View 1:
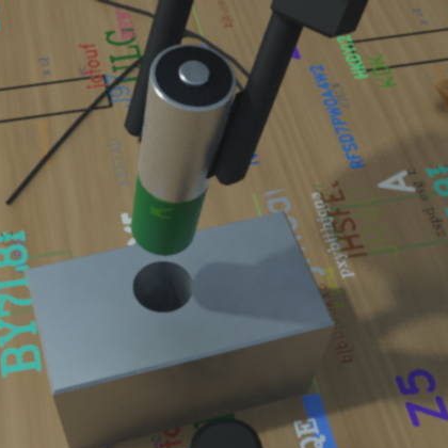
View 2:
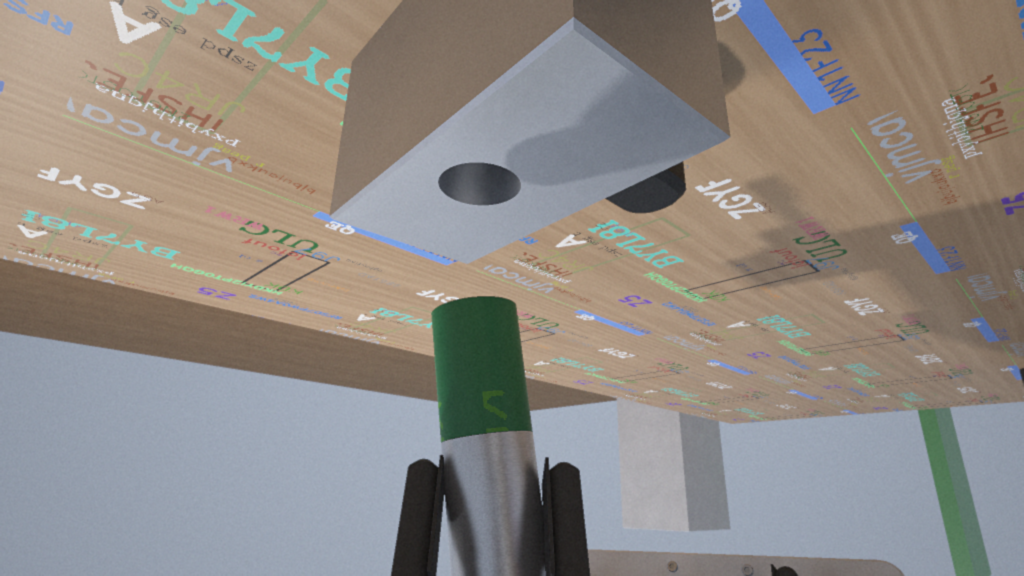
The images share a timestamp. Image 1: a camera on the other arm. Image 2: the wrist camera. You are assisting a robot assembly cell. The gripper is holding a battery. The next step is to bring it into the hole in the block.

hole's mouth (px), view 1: [163, 286]
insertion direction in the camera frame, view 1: [0.00, 0.51, 0.86]
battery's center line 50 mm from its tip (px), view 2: [496, 529]
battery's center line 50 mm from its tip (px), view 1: [183, 128]
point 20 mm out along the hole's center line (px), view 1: [162, 255]
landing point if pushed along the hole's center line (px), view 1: [163, 285]
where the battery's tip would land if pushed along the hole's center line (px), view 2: [479, 184]
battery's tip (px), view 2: [474, 309]
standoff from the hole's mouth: 35 mm
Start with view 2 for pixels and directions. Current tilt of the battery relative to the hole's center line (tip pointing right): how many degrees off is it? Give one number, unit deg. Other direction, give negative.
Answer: -8
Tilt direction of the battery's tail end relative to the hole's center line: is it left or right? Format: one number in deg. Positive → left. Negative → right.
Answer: -8
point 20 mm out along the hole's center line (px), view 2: [476, 253]
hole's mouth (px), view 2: [479, 185]
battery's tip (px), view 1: [163, 228]
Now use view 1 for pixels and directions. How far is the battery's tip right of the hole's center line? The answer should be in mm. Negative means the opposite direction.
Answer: 0
